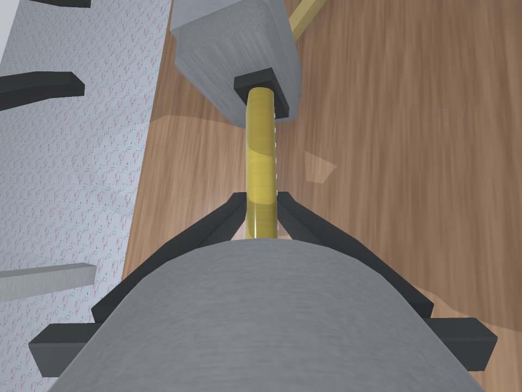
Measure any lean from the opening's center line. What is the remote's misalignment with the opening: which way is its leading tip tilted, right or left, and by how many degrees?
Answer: Left, 4 degrees

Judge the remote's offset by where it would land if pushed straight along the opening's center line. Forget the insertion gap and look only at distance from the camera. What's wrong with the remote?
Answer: Too close to the camera.

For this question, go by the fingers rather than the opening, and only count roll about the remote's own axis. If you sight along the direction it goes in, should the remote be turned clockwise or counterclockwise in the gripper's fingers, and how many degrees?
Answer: Counterclockwise, 9 degrees

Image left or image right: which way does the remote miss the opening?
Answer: Image left

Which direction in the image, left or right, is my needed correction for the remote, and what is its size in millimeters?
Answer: Right, 4 mm

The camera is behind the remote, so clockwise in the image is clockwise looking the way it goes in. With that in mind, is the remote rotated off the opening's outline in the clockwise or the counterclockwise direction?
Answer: It's rotated off in the clockwise direction.

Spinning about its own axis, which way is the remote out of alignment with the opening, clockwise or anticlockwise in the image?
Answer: It's out clockwise.
